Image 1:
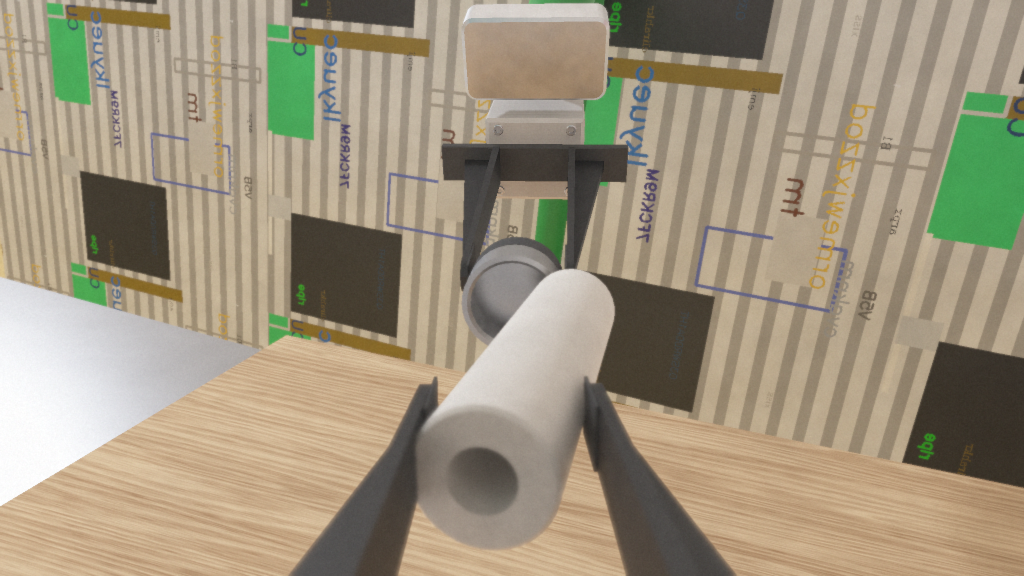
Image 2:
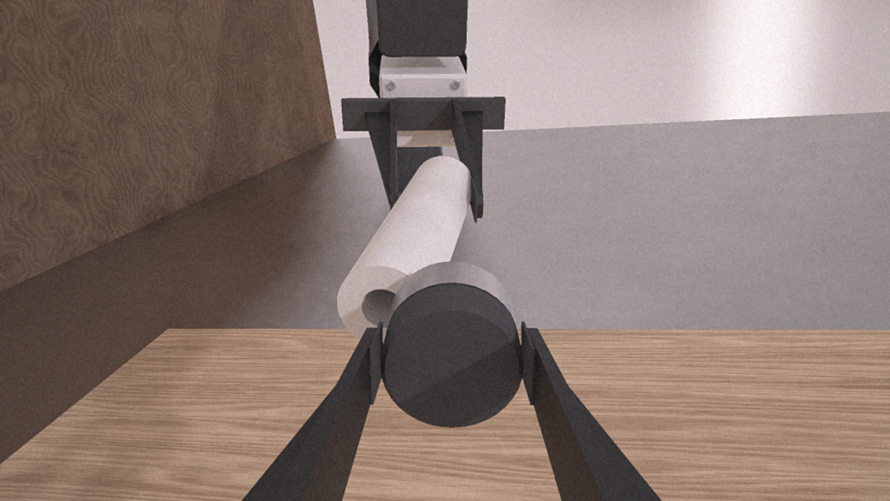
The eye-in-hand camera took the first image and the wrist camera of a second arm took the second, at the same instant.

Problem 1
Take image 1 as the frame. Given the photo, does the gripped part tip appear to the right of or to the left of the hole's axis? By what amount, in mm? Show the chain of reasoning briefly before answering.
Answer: Leading end at (571, 310), hole at (512, 305)
Gap along the axis ≈ 4.6 mm
Pushed straight in, it lands at (571, 305)
Its miss has a component of 59.0 px to the right
Scale that way ≈ 3.39 px/mm
Offset = 59.0 / 3.39 = 17.4 mm
Answer: Right, 17.4 mm
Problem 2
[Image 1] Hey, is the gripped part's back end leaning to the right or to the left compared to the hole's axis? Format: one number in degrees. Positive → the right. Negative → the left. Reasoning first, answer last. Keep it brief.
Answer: Leading end at (571, 310)
50 mm back along its center line: (540, 370)
If it were straight, that would be at (573, 387)
The difference has a component of 34.3 px to the left
At about 4.58 px/mm, that's 34.3 / 4.58 = 7.5 mm
Its back end leans asin(7.5 / 50) = 9° that way, so its leading end points to the right
Answer: -9
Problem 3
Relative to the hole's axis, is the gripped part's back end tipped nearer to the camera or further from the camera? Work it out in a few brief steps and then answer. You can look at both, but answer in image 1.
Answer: Leading end at (571, 310)
50 mm back along its center line: (540, 370)
If it were straight, that would be at (573, 387)
The difference has a component of 12.3 px nearer to the camera
At about 4.16 px/mm, that's 12.3 / 4.16 = 3.0 mm
Its back end leans asin(3.0 / 50) = 3° that way, so its leading end points further from the camera
Answer: Nearer
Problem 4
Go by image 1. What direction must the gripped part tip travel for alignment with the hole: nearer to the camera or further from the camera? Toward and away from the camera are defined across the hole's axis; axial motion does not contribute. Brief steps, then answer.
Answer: Image 1: leading end at (571, 310), hole at (512, 305)
Image 2: leading end at (383, 308), hole at (451, 318)
Let g be the gap along the axis, d the offset away from image 1's camera, and s the offset to the right in image 1
s ≈ 17.4 mm
In image 1 it looks -2.3 mm out along the axis: 0.34 g + 0.93 d - 0.12 s = -2.3
In image 2 it looks 2.4 mm out along the axis: 0.45 g - 0.89 d - 0.08 s = 2.4
Solving: g = 4.6 mm, d = -1.9 mm
Answer: Further
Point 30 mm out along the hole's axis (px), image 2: (451, 271)
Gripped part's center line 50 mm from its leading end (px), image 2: (420, 232)
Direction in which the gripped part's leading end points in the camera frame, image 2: [-0.15, 0.41, -0.90]
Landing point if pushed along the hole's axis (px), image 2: (381, 317)
